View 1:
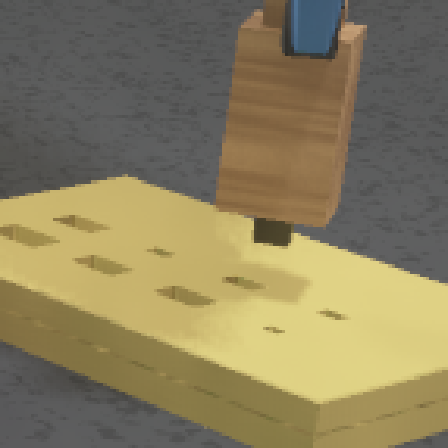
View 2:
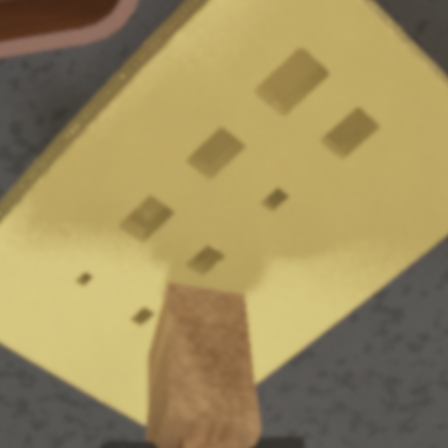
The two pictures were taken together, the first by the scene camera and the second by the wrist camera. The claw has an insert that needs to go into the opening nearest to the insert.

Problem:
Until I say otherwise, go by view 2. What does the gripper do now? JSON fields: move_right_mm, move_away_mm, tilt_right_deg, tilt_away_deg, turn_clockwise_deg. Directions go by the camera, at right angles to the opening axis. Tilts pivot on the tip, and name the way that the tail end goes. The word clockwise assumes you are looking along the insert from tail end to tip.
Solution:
{"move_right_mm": 2.5, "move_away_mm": -3.3, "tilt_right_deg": 0, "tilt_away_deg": 0, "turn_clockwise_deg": 29}
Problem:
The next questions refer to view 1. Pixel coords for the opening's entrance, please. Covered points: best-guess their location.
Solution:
(243, 282)
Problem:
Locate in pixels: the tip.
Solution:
(271, 241)
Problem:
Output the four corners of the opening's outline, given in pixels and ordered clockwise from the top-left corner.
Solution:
(219, 279), (237, 275), (268, 286), (250, 290)
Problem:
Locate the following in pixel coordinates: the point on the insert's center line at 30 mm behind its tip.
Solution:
(296, 72)
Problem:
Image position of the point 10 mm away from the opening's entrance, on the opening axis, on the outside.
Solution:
(251, 228)
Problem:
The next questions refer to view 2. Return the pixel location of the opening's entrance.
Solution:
(205, 261)
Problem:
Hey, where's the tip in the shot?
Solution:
(194, 303)
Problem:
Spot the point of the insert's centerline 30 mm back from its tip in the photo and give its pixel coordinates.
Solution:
(199, 424)
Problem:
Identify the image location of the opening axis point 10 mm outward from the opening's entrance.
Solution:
(207, 294)
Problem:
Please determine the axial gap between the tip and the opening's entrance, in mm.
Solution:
8.7 mm
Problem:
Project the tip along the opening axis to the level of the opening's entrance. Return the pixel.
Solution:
(193, 275)
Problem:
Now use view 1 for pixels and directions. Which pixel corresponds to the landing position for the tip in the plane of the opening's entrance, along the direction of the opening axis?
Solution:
(264, 289)
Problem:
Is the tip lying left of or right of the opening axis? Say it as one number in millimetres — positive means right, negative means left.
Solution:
3.6
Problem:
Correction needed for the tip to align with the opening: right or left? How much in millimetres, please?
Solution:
Left, 3.6 mm
